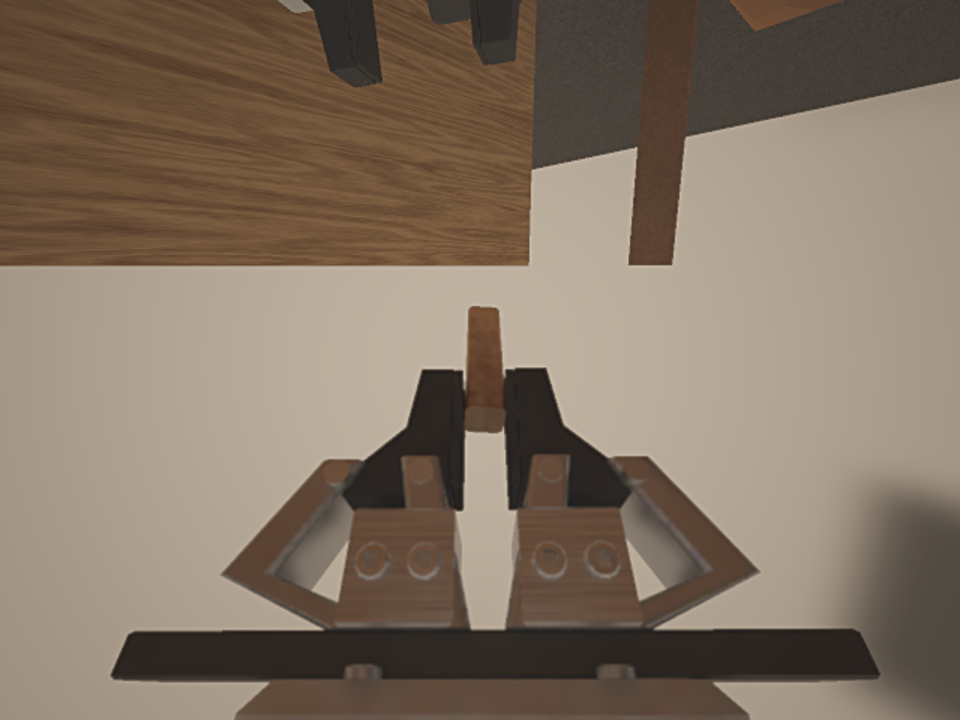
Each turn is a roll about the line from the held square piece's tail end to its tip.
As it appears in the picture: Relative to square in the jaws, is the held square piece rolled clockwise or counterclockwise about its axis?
clockwise
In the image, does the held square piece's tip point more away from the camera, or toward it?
away
